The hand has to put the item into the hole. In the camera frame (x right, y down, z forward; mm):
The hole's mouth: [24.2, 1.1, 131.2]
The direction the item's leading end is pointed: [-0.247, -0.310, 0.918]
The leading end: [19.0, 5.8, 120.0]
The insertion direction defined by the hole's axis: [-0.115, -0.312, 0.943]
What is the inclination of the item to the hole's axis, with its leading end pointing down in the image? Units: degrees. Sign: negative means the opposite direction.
0
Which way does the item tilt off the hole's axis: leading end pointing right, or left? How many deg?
left, 8°
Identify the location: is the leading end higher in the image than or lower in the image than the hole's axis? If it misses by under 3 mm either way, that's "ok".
ok
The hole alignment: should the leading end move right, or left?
right
